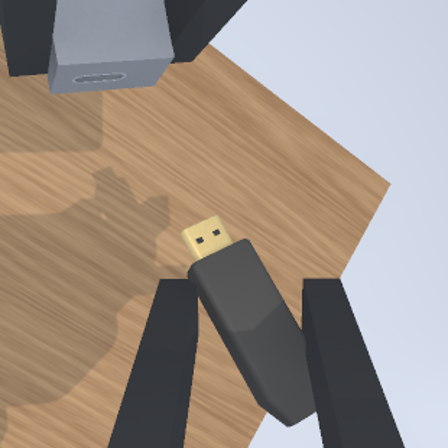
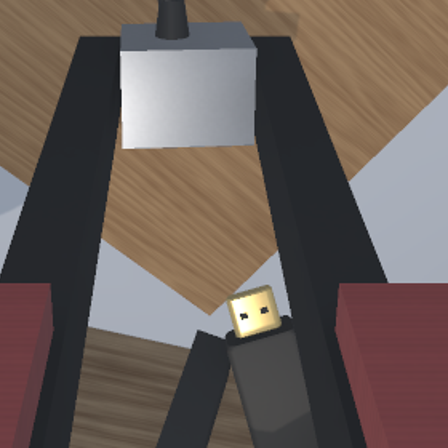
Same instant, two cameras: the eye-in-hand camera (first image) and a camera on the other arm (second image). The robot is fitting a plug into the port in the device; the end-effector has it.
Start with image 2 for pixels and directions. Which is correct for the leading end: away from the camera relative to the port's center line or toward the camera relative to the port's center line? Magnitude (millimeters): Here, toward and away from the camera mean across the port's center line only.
toward, 2 mm
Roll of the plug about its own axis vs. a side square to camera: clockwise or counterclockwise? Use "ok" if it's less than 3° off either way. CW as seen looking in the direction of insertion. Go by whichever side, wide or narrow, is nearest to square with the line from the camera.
ok
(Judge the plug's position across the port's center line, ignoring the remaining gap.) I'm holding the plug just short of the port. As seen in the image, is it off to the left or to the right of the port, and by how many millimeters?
To the right, 13 mm
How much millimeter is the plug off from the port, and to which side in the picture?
13 mm to the right
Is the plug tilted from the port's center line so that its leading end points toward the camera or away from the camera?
away
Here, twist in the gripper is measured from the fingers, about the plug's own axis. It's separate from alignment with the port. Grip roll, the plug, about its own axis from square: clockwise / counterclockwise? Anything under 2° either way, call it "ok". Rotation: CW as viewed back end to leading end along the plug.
clockwise
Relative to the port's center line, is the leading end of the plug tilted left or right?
left
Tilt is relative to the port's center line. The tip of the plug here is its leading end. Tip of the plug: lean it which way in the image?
Right
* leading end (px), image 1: (198, 223)
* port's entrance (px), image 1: (99, 78)
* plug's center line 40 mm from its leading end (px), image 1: (305, 413)
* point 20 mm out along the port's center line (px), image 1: (119, 183)
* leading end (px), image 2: (248, 292)
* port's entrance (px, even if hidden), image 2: (172, 127)
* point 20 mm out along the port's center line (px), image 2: (173, 234)
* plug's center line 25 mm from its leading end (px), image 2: (287, 429)
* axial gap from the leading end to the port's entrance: 30 mm
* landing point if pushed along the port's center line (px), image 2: (251, 131)
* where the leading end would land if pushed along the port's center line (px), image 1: (169, 68)
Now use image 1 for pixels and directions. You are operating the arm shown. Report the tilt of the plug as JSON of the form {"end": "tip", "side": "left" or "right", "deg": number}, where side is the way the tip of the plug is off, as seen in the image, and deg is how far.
{"end": "tip", "side": "left", "deg": 18}
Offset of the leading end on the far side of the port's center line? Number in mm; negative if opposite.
0
